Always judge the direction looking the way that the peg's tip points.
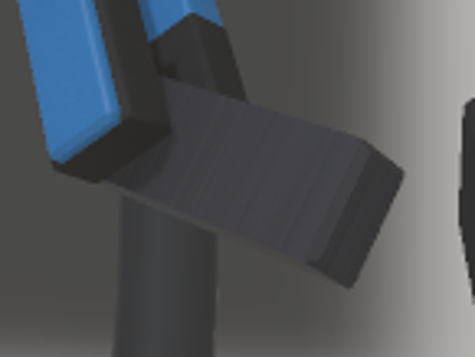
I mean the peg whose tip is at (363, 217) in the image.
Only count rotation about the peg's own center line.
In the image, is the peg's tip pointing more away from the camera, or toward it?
Toward
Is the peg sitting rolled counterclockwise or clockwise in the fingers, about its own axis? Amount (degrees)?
Counterclockwise, 8°
